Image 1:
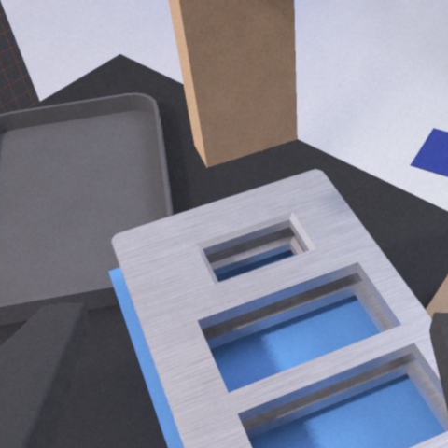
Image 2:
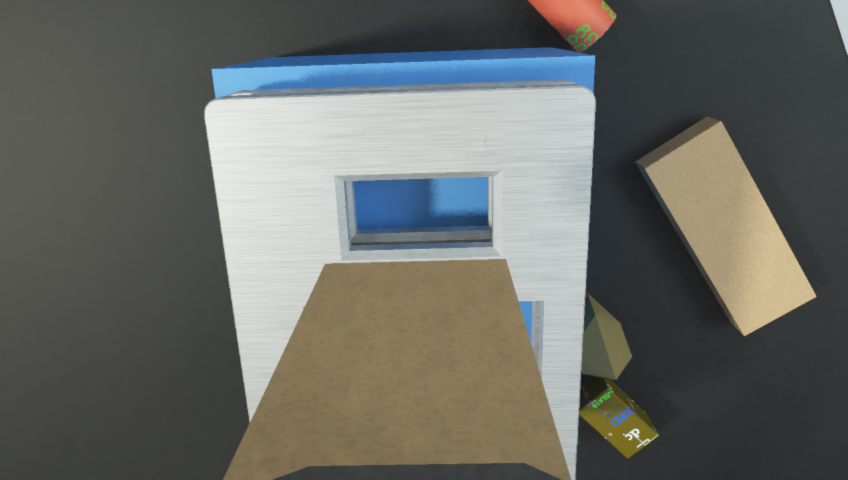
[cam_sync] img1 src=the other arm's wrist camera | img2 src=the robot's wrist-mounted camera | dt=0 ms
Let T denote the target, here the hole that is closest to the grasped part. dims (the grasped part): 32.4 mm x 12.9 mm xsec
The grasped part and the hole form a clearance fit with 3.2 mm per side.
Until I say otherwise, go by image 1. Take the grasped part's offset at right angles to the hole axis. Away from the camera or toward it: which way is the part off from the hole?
away

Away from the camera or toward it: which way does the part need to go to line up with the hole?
toward

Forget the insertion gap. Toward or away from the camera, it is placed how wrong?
Too far away from the camera
